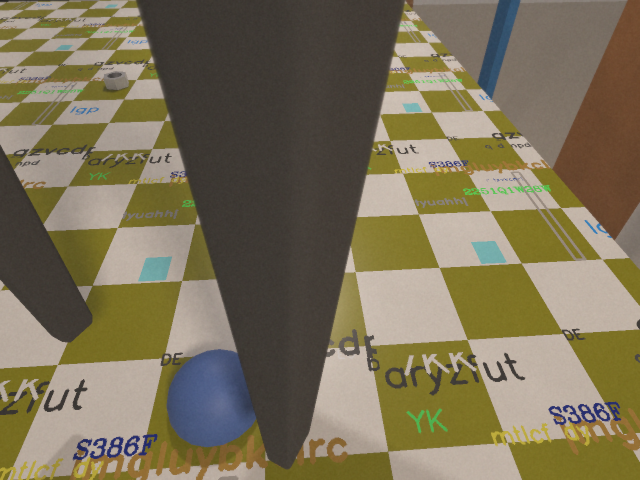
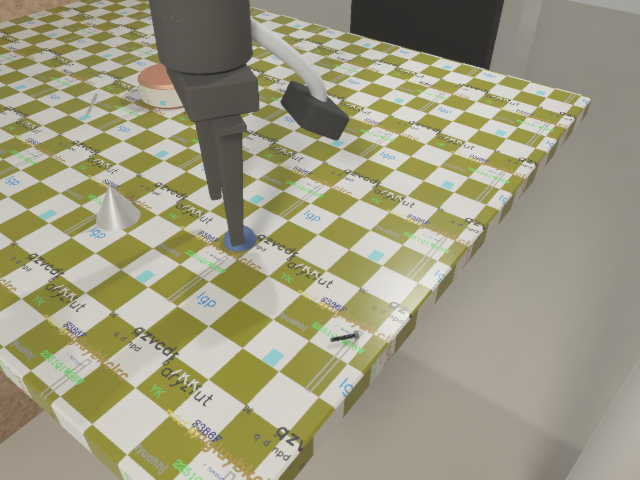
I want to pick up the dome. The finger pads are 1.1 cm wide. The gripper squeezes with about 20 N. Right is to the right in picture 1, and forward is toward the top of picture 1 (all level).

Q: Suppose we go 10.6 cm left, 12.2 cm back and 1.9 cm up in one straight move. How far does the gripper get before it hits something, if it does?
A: All the way
